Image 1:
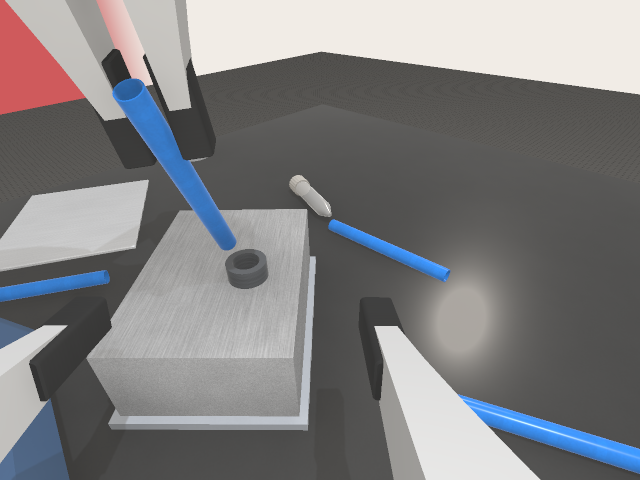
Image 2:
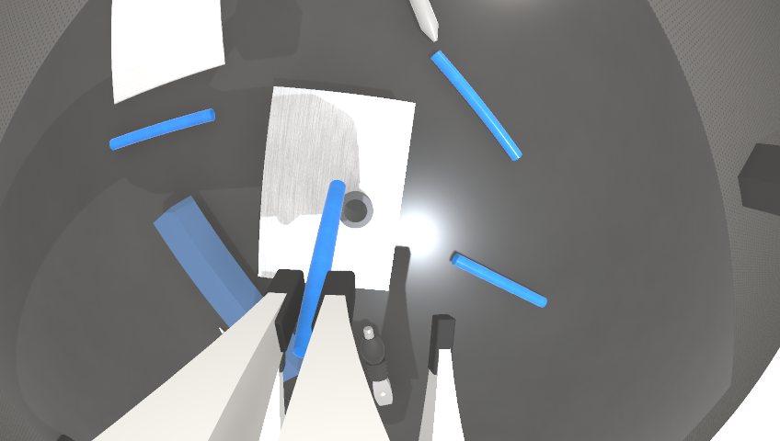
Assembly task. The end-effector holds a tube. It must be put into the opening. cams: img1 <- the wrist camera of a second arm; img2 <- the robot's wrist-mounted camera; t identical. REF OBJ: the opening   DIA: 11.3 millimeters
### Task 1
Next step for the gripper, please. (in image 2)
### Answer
Tilt the tube's rear end 6 degrees to the right and 28 degrees toward the top of the picture, pivoting on its tip. Shift the tube 8.1 mm to the right and 12.0 mm toward the bottom of the picture. Then push it straight in.
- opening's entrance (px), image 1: (245, 261)
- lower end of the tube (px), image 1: (227, 242)
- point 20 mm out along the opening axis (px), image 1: (238, 220)
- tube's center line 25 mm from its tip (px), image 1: (208, 213)
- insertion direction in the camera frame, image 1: [0.03, 0.82, 0.57]
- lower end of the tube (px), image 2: (337, 186)
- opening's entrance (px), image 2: (355, 211)
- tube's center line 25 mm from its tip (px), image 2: (329, 222)
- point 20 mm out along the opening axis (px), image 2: (355, 219)
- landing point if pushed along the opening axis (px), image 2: (337, 186)
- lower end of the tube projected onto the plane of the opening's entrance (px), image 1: (228, 246)
